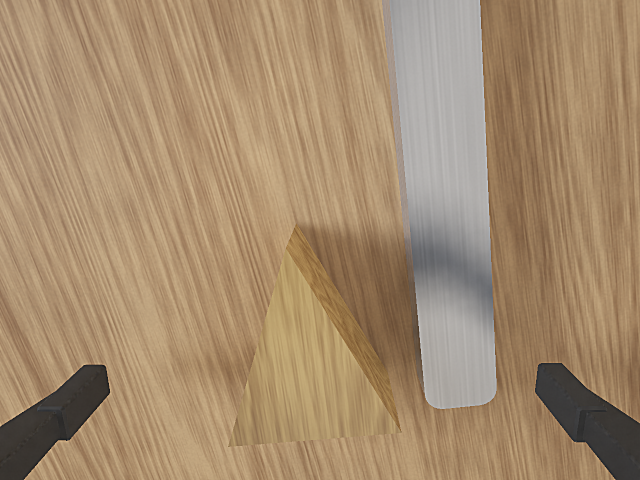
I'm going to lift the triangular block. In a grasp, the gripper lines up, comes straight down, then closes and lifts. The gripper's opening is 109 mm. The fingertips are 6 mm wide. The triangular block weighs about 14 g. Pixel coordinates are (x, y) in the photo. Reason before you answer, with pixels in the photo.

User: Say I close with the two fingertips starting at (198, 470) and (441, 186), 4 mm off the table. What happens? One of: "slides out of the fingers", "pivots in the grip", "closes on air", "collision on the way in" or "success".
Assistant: Way in: a finger hits the wrench at (477, 181).
Answer: collision on the way in
